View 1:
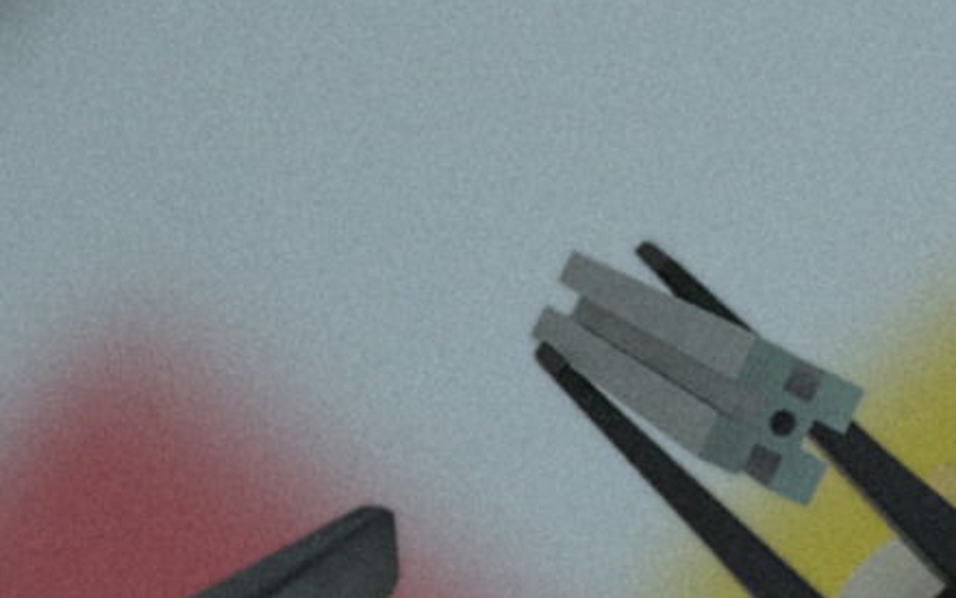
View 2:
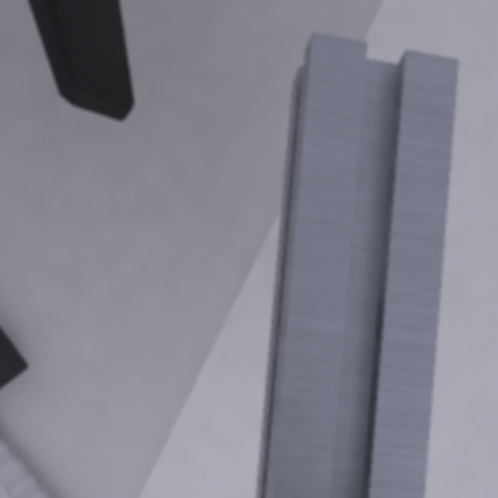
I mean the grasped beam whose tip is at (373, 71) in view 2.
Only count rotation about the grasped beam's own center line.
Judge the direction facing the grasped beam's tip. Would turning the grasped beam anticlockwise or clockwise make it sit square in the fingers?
clockwise
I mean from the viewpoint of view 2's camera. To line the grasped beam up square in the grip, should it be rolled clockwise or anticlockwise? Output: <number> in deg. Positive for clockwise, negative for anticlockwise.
-18
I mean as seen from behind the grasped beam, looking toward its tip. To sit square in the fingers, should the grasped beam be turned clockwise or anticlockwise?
anticlockwise
